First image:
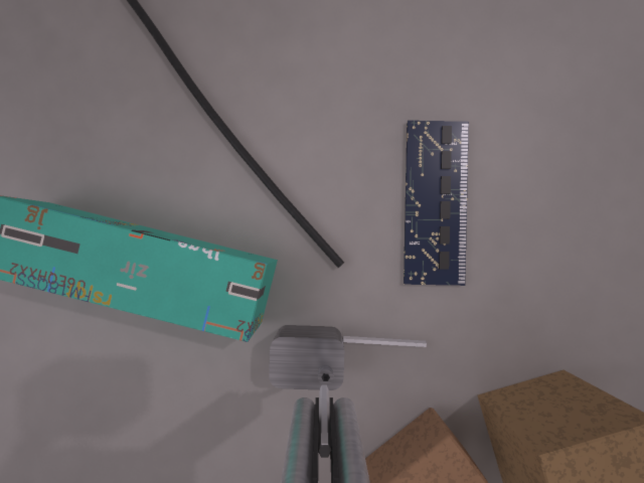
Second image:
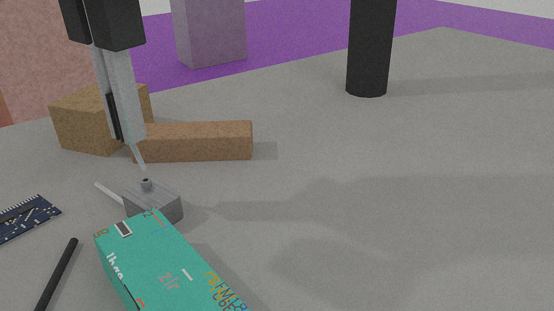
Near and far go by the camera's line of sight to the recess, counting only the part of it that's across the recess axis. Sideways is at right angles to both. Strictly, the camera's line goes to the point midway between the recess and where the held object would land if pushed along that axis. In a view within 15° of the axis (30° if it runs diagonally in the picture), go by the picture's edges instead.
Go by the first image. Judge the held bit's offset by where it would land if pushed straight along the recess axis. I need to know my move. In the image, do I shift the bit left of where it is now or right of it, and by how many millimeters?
Right of it, 0.9 mm
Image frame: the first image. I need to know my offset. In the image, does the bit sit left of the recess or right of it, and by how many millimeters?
Left of it, 0.9 mm
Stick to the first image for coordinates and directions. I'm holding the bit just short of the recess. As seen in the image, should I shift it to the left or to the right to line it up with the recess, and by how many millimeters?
To the right, 0.9 mm
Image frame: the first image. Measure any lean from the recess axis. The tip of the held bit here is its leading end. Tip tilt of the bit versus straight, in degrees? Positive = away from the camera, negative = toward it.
+11.8°
